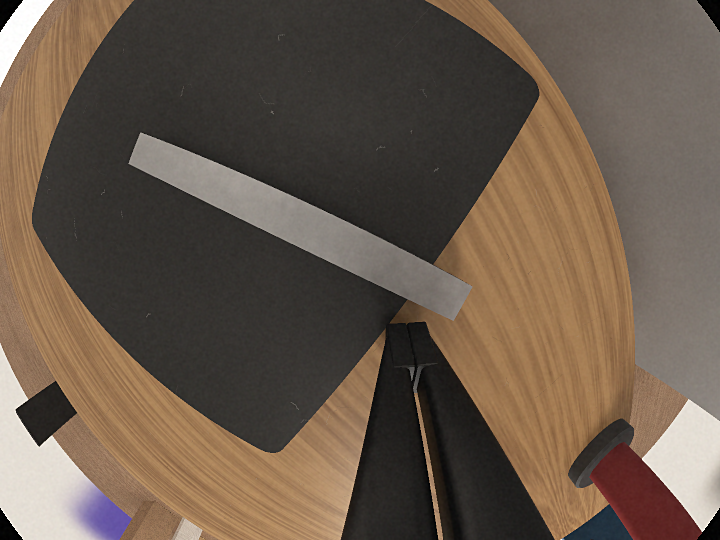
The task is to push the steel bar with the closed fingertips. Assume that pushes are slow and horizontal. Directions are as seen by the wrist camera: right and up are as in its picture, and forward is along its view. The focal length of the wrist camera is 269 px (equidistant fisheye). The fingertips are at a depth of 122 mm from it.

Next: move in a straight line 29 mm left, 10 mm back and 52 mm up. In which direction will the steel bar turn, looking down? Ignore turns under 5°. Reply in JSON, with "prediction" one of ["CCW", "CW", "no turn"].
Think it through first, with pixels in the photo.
The push goes from (404, 338) to (341, 223).
In the photo, it goes mostly up.
The center of mass is at (277, 210).
The push's line passes right of the center of mass.
Pushing up, right of the center of mass, turns it counterclockwise.
Answer: {"prediction": "CCW"}

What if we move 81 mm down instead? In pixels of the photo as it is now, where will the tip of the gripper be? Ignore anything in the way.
(396, 468)
